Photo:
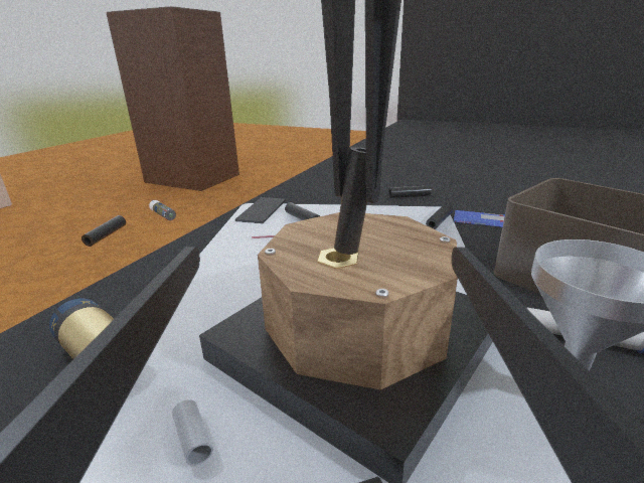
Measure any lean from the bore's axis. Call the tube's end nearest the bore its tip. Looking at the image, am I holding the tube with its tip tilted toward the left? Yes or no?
Yes
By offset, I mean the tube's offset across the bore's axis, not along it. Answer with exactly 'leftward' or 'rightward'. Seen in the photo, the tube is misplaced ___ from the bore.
rightward
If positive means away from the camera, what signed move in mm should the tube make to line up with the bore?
+2 mm
